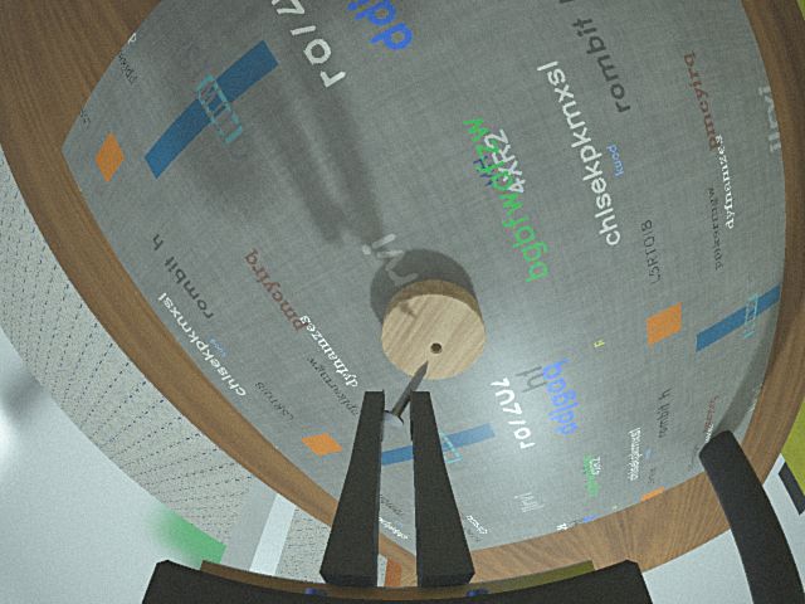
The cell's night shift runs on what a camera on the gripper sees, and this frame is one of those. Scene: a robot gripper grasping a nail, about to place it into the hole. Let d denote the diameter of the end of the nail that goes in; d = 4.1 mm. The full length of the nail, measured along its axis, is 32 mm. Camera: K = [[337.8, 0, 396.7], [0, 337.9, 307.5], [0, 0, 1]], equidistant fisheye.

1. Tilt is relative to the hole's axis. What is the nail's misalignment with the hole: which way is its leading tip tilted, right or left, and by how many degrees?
Right, 23.0 degrees

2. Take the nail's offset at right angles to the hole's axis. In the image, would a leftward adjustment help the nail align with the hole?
No

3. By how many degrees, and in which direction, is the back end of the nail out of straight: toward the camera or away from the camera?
12.4°, away from the camera

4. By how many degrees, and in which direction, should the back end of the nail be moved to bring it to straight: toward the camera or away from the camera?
12.4°, toward the camera

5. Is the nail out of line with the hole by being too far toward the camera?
Yes

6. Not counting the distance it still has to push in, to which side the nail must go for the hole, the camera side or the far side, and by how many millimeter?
To the far side, 2.2 mm.

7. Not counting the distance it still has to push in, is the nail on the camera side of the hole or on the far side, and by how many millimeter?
On the camera side, 2.2 mm.
